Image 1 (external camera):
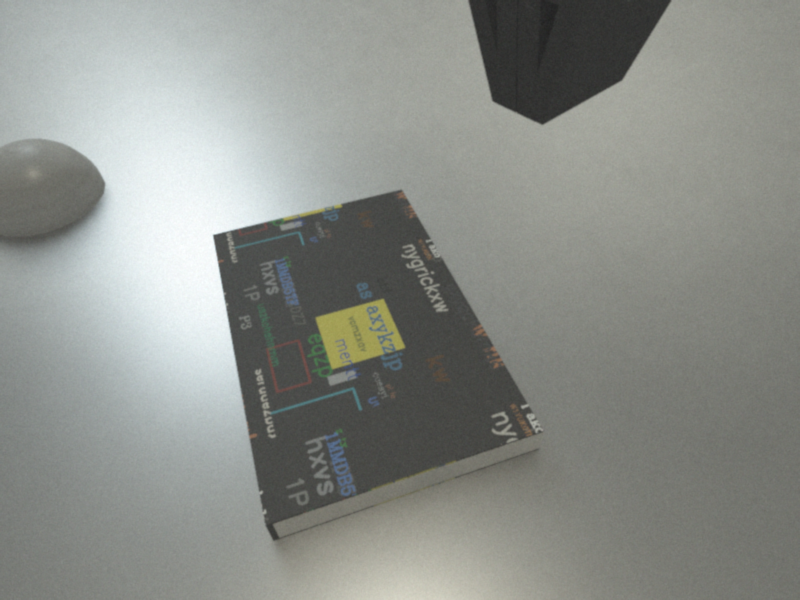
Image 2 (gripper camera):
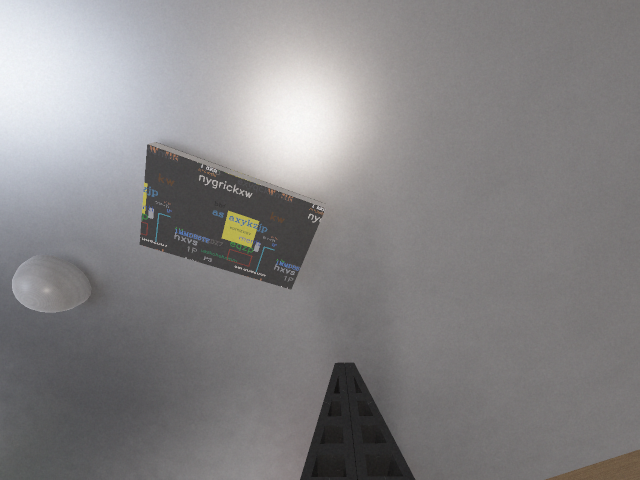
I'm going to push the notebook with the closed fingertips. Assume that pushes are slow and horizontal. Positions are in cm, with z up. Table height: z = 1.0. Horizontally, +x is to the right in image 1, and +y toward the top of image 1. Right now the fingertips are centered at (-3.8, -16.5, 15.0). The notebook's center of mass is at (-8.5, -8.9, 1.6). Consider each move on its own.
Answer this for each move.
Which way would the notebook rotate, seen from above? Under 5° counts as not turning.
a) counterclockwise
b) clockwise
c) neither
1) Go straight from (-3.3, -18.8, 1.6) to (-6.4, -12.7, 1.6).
c
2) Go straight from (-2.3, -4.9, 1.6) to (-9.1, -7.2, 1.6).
a
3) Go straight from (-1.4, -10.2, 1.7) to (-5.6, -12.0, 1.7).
b
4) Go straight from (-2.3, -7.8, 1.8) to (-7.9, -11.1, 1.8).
b
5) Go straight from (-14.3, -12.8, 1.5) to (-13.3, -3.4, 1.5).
b
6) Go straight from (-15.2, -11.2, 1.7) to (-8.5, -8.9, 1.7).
c
